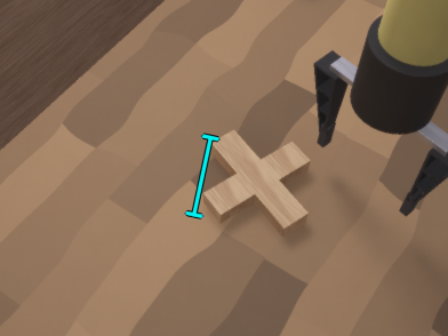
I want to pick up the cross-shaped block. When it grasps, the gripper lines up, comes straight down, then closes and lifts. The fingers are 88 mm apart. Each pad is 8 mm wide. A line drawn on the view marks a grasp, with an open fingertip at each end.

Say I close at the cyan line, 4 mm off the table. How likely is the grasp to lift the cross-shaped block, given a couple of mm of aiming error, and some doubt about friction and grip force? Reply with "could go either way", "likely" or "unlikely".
unlikely
